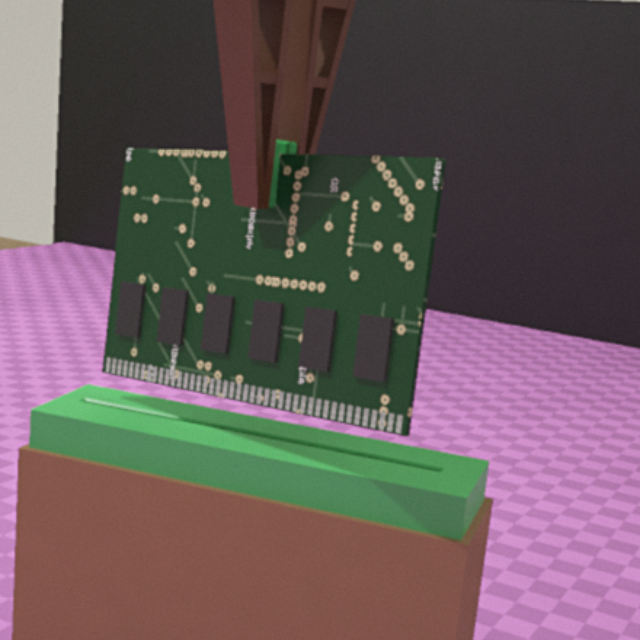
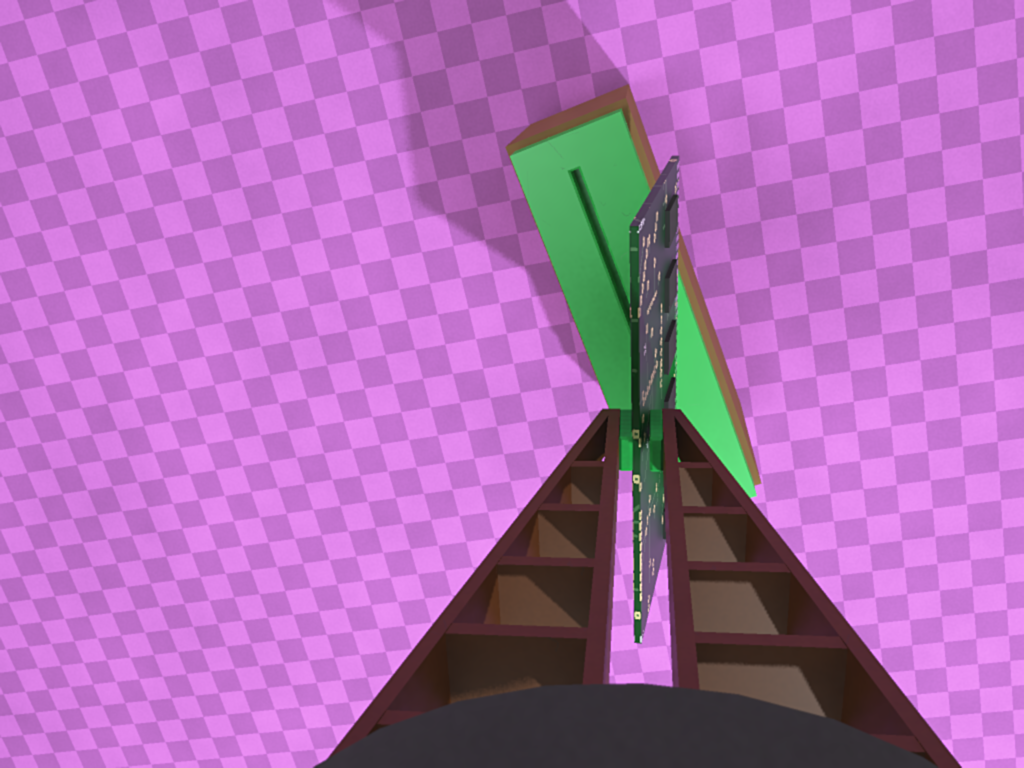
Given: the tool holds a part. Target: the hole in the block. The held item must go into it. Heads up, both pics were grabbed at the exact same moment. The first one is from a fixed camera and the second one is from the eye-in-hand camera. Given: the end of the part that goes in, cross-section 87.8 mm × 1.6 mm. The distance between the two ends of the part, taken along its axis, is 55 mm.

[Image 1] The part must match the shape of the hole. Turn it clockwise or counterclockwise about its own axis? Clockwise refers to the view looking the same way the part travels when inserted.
Counterclockwise

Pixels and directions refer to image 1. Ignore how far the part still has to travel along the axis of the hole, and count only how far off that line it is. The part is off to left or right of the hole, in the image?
Left

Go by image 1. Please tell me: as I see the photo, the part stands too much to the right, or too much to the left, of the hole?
Too much to the left

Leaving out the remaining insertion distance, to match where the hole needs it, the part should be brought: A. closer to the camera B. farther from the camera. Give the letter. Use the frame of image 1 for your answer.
B

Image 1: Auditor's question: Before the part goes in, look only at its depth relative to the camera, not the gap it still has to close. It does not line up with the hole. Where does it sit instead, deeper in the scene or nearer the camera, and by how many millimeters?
Nearer the camera, 7.8 mm

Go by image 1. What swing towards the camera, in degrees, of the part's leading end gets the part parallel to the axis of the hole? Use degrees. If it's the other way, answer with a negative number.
-10

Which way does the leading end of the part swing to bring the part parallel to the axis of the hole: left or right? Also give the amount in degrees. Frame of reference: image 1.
Right, 2°

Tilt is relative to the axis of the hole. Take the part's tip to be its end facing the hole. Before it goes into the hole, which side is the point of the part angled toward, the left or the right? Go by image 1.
It's angled toward the left.

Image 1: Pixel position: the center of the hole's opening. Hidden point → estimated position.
(252, 432)

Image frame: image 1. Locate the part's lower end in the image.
(239, 401)

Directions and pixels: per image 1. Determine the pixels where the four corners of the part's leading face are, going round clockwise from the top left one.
(107, 373), (112, 374), (400, 434), (396, 434)

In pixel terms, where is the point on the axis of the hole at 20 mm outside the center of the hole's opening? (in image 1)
(259, 348)

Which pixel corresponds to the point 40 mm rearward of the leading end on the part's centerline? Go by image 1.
(260, 220)

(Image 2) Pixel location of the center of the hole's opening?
(638, 339)

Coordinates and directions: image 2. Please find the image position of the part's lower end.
(673, 343)

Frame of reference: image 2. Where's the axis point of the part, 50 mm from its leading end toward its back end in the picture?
(640, 445)

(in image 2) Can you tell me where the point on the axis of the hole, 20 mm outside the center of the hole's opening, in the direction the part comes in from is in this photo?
(638, 367)

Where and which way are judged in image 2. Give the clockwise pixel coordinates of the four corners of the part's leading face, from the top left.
(671, 165), (679, 165), (675, 495), (669, 494)

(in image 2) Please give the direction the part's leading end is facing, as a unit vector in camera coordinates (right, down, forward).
[0.28, -0.42, 0.86]

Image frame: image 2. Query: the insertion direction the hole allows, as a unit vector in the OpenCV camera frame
[0.13, -0.35, 0.93]

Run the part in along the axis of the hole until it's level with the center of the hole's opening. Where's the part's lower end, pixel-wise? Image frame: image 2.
(672, 330)

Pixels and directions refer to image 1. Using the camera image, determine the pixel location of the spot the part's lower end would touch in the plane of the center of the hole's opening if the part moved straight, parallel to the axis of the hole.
(235, 442)

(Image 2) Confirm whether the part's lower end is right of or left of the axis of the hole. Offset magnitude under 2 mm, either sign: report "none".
Right

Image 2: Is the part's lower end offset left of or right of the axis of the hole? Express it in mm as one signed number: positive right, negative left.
8.4
